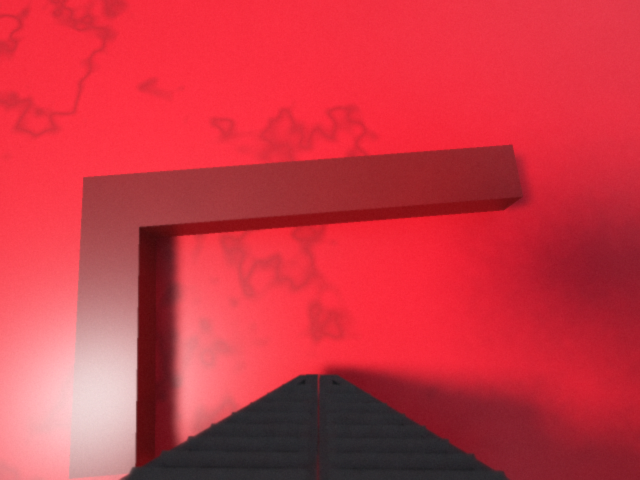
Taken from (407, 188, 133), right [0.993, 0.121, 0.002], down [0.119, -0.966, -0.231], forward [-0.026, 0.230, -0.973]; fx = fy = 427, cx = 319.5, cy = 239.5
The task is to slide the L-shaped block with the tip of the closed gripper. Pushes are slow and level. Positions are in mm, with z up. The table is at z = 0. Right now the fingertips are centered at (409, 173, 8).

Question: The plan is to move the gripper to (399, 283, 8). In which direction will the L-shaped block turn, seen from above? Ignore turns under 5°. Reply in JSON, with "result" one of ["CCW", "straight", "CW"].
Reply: {"result": "CCW"}
